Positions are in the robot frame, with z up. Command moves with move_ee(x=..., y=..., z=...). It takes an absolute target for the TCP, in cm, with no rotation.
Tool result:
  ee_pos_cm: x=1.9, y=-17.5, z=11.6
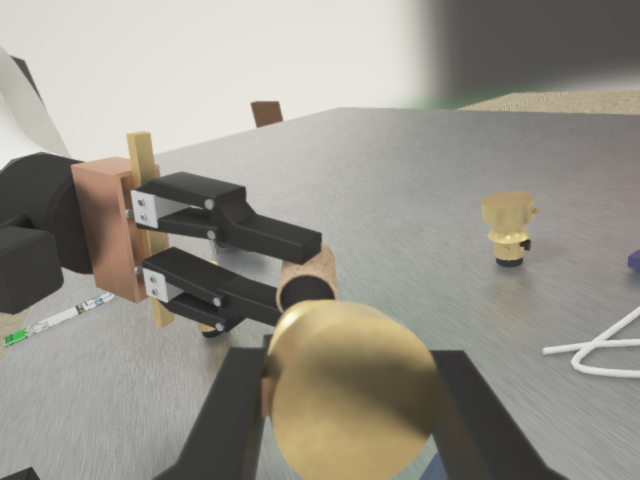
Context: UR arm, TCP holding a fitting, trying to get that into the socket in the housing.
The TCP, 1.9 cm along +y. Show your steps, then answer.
Now at x=1.9, y=-17.5, z=11.6
Move by x=0.0, y=1.9, z=0.0
x: 1.9 + 0.0 = 1.9
y: -17.5 + 1.9 = -15.6
z: 11.6 + 0.0 = 11.6
So: move_ee(x=1.9, y=-15.6, z=11.6)
